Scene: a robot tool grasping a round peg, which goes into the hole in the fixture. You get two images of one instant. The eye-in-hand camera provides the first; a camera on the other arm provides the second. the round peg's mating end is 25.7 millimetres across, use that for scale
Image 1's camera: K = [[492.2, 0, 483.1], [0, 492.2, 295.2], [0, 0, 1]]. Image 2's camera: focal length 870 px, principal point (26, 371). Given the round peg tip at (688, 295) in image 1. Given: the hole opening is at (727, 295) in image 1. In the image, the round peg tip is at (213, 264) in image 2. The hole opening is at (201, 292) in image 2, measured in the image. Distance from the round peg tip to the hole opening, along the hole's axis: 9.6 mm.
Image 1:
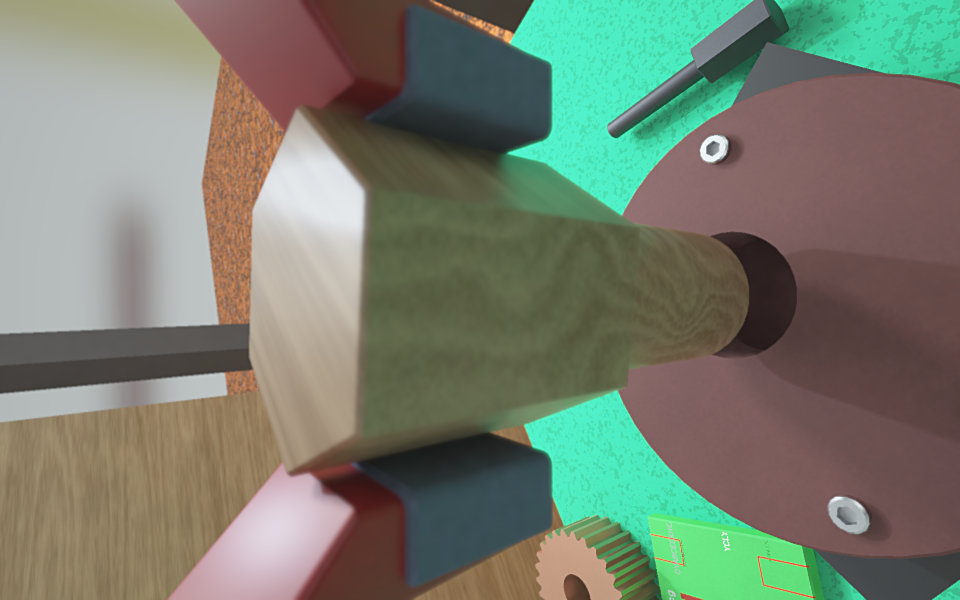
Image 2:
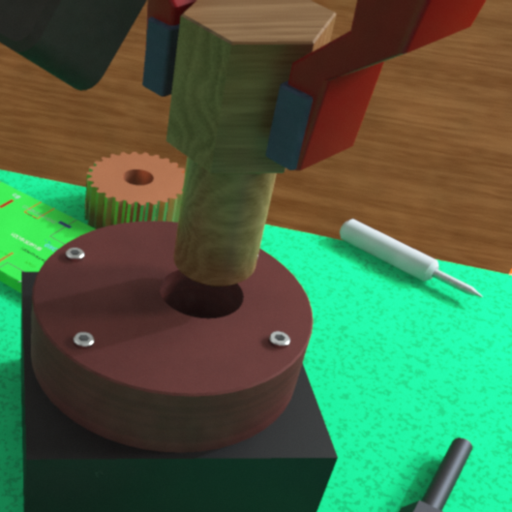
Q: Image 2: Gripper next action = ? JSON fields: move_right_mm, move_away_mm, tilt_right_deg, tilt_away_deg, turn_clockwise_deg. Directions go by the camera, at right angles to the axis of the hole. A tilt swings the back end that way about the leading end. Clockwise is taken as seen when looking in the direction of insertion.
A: {"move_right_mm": -2.0, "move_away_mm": -2.5, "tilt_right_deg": 1, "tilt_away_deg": 2, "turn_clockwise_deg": 0}
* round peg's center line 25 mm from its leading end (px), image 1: (613, 295)
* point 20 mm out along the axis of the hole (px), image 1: (673, 296)
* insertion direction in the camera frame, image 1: [0.80, -0.01, 0.60]
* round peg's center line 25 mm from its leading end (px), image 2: (225, 197)
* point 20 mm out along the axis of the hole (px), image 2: (211, 240)
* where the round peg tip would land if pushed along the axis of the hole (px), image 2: (208, 288)
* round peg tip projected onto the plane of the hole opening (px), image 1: (712, 295)
